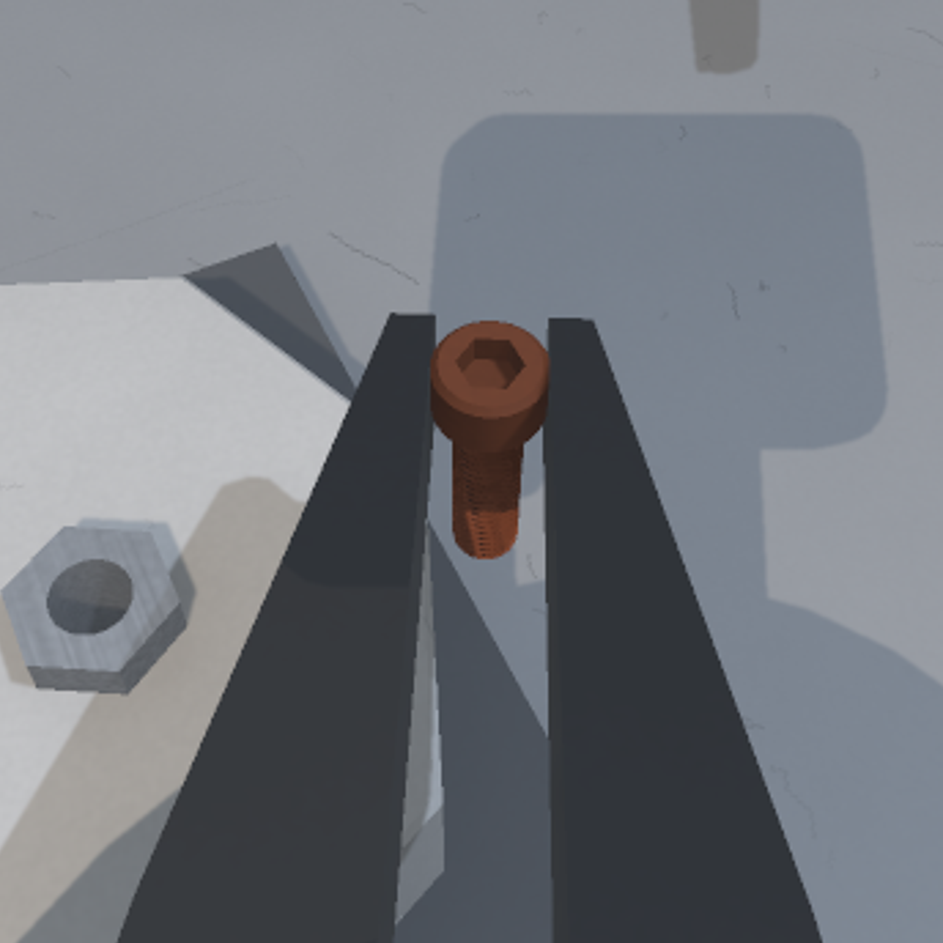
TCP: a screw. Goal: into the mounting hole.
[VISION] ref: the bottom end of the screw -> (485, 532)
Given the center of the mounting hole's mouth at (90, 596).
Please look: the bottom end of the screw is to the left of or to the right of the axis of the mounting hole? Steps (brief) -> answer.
Lower end at (485, 532), mounting hole at (90, 596)
Gap along the axis ≈ 4.9 mm
Pushed straight in, it lands at (484, 564)
Its miss has a component of 393.5 px right
Scale that way ≈ 13.27 px/mm
Offset = 393.5 / 13.27 = 29.7 mm
Answer: Right
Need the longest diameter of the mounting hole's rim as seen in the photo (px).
89 px
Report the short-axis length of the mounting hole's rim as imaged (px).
73 px
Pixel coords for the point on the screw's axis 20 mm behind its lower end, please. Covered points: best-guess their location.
(490, 373)
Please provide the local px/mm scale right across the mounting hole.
13.7
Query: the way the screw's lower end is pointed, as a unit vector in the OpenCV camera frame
[-0.02, 0.61, 0.79]
